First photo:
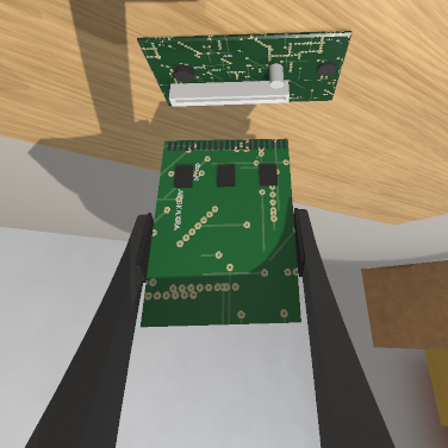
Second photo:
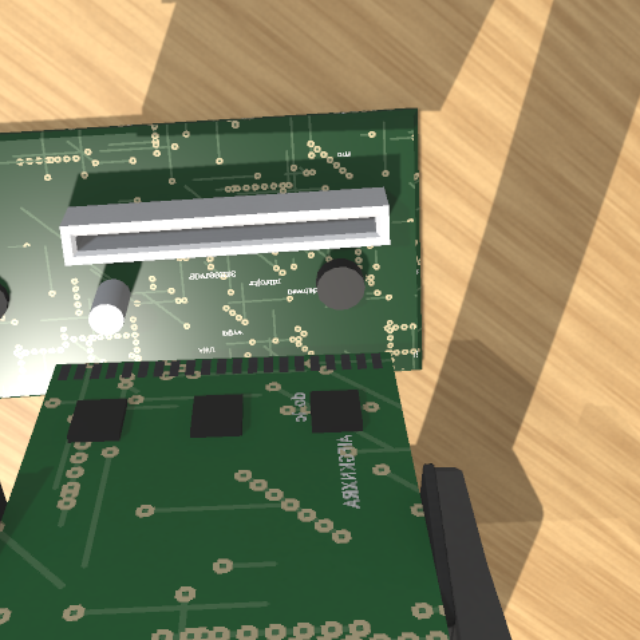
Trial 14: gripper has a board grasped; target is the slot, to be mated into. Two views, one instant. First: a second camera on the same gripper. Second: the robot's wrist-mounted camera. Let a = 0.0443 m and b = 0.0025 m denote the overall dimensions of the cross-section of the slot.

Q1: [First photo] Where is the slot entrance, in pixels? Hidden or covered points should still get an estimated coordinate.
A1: [229, 100]
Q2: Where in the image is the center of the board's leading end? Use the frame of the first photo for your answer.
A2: [226, 140]
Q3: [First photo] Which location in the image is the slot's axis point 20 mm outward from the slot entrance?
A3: [228, 146]
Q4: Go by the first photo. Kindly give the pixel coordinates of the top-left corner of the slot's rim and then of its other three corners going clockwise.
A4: [174, 100], [284, 97], [284, 100], [176, 104]
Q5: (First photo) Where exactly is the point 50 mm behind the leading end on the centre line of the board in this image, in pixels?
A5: [222, 304]
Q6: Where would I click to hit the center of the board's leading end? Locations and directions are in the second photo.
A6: [224, 362]
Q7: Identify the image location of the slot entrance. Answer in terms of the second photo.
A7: [226, 235]
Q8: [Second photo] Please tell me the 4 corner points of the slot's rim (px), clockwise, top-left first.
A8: [74, 237], [376, 218], [376, 233], [76, 253]
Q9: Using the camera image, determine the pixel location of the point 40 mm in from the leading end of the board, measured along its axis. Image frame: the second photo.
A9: [208, 593]
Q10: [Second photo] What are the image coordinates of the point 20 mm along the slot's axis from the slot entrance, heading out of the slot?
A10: [220, 302]
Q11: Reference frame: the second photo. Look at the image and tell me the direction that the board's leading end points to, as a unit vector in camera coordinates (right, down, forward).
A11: [-0.05, -0.32, 0.94]
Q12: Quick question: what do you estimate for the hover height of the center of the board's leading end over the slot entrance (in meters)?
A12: 0.021 m
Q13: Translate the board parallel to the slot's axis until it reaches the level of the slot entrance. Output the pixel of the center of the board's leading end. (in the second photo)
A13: [230, 284]
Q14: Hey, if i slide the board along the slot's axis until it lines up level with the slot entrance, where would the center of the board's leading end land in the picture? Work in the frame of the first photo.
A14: [228, 89]
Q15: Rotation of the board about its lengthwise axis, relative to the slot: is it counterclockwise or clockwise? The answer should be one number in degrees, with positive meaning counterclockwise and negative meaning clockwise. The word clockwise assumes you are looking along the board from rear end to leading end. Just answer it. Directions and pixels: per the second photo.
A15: -2
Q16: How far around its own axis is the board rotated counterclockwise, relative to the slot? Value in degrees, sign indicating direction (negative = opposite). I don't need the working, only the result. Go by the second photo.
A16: -2
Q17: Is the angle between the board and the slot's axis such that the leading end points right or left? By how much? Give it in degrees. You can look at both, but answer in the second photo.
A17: 0°
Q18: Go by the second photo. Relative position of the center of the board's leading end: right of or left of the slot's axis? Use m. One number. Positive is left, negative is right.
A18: -0.001
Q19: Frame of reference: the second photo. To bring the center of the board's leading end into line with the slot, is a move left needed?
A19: yes
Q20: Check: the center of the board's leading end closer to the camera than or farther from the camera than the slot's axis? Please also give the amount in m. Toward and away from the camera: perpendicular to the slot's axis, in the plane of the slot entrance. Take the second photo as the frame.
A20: farther, 0.008 m
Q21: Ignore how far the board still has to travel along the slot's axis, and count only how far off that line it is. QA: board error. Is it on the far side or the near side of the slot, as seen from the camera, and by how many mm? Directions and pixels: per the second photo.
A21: Far side, 8 mm
